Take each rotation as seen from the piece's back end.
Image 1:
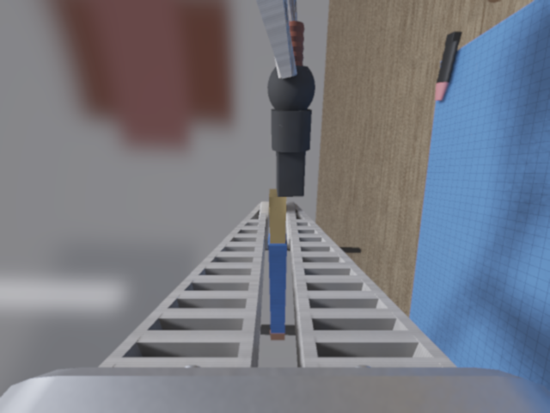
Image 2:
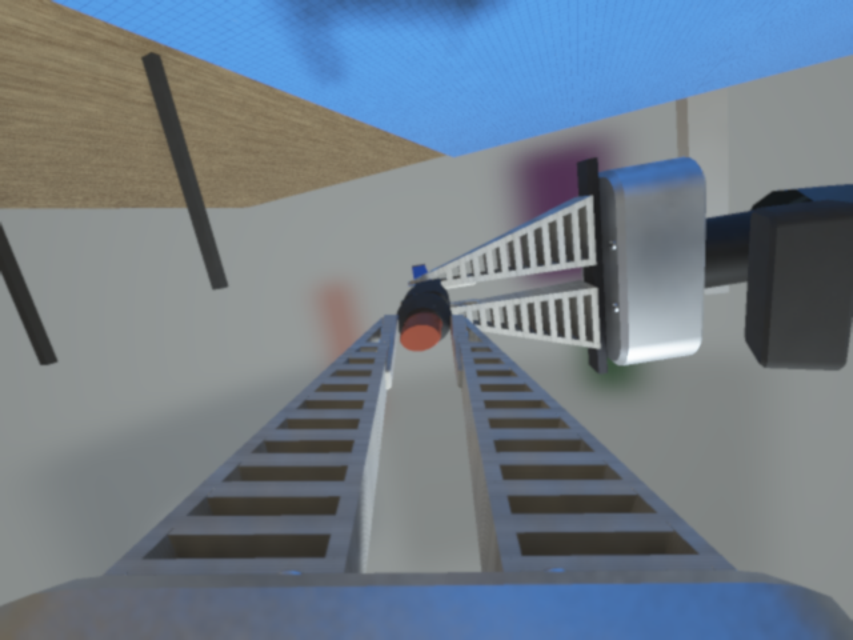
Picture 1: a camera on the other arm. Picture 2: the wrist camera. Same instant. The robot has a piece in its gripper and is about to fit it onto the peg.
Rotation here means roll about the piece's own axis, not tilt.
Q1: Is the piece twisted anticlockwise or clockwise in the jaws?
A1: anticlockwise
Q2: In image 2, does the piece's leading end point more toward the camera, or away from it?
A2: away
